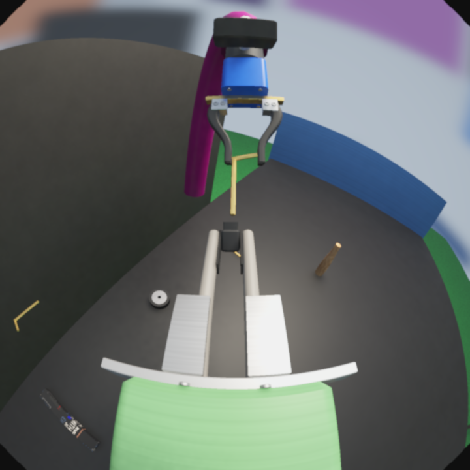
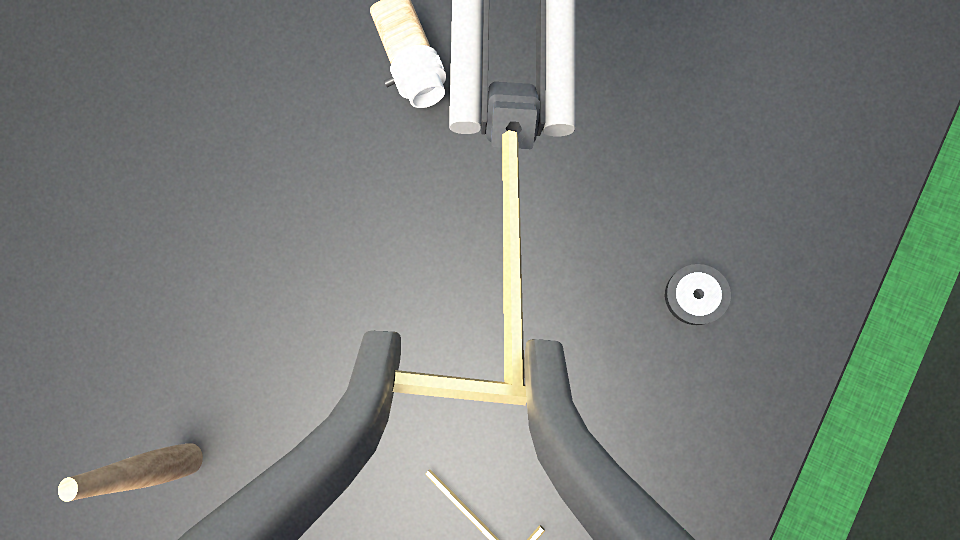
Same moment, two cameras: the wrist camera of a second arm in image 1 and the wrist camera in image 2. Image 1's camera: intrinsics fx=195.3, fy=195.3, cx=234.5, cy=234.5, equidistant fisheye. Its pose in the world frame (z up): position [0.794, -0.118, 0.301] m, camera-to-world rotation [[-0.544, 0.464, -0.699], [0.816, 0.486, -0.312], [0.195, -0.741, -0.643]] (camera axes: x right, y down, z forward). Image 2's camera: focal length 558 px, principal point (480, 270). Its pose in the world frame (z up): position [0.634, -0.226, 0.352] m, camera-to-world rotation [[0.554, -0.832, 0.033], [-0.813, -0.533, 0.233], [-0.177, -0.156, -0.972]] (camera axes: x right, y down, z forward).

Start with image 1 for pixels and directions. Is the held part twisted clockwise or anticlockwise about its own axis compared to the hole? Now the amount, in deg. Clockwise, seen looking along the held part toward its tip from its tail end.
Clockwise, 13°
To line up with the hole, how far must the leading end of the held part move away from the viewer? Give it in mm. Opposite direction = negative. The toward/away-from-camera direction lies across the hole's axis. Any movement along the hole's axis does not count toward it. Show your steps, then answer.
Image 1: tip at (232, 215), hole at (231, 222)
Image 2: tip at (510, 135), hole at (513, 128)
Let g be the gap along the axis, d the offset away from image 1's camera, and s the offset to the right in image 1
s ≈ 1.2 mm
In image 1 it looks 6.1 mm out along the axis: 1.0 g - 0.07 d = 6.1
In image 2 it looks 1.6 mm out along the axis: 0.31 g + 0.94 d - 0.15 s = 1.6
Solving: g = 6.1 mm, d = -0.1 mm
Final answer: 0.1
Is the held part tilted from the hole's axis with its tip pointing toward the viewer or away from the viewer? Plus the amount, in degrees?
Toward, 28°
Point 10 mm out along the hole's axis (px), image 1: (231, 210)
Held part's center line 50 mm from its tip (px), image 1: (233, 173)
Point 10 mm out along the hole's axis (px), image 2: (515, 140)
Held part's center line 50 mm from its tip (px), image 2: (513, 299)
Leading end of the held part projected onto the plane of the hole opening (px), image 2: (509, 128)
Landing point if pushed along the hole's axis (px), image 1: (232, 222)
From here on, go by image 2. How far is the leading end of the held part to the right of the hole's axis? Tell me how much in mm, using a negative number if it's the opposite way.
-1.2
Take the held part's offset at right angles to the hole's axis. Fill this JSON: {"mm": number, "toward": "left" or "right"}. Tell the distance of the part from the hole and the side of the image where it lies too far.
{"mm": 1.2, "toward": "left"}
